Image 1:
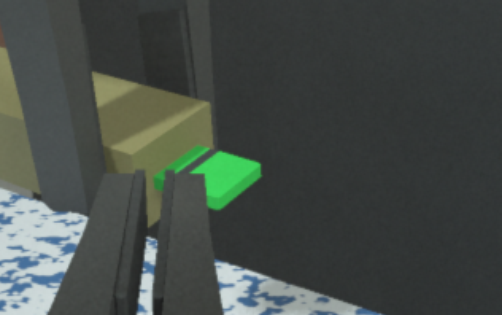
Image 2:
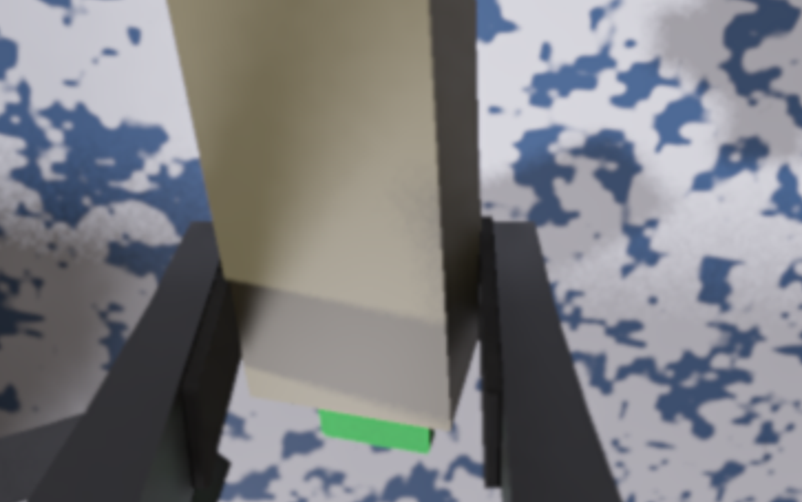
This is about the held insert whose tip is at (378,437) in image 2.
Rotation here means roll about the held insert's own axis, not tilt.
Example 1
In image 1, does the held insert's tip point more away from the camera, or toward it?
toward
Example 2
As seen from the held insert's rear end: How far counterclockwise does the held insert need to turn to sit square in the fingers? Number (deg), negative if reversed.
14
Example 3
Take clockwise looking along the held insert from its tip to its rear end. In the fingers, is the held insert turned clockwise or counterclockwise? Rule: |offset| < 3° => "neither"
counterclockwise
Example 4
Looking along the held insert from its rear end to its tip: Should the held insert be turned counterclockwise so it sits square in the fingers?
yes
